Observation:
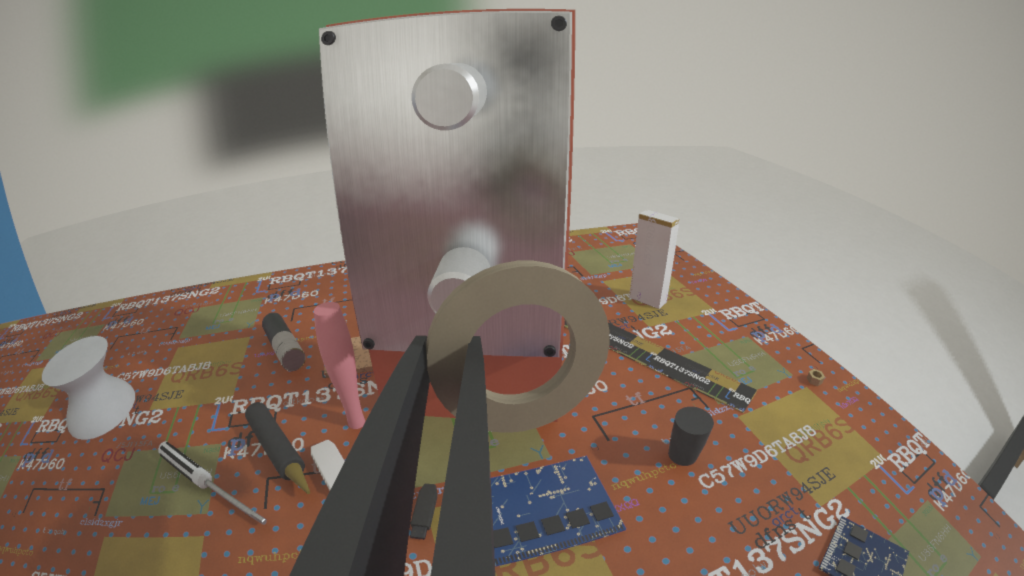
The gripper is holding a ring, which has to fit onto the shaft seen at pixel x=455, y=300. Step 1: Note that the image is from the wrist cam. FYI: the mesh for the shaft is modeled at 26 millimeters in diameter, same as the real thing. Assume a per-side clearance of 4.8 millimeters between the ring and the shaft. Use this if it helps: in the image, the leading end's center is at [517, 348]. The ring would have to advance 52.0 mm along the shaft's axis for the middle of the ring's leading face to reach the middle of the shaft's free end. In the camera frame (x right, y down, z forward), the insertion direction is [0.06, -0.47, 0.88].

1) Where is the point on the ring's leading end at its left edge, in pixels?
[426, 339]
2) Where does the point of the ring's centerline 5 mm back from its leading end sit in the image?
[521, 355]
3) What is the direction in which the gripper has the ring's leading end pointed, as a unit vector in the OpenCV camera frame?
[-0.24, -0.35, 0.91]
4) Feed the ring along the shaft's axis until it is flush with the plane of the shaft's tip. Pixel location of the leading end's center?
[523, 275]
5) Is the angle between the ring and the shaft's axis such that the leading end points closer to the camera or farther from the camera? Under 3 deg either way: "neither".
farther
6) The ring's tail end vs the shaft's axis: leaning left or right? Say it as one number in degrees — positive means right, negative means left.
15
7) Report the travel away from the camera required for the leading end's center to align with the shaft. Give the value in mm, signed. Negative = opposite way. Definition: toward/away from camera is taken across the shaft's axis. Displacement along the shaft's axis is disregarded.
19.0
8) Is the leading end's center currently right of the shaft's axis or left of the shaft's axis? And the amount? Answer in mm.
26.4 mm right
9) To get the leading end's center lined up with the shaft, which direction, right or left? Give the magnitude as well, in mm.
26.4 mm left
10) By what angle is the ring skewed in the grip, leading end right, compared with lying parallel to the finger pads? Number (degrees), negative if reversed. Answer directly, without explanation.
-14
